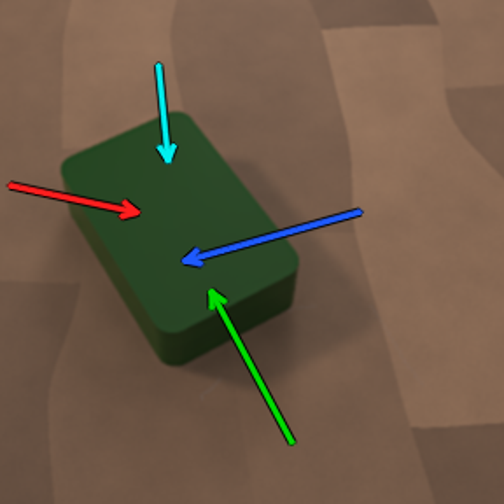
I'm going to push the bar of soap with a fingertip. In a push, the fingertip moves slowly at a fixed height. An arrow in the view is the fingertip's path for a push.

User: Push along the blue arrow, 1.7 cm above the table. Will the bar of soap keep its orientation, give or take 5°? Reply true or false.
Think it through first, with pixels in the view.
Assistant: The push goes from [359, 212] to [185, 260].
In the view, it goes mostly left.
The center of mass is at [175, 231]. Projected to the push's height, it's at [174, 224].
The push's line passes below the center of mass.
Pushing left, below the center of mass, turns it clockwise.
Answer: false
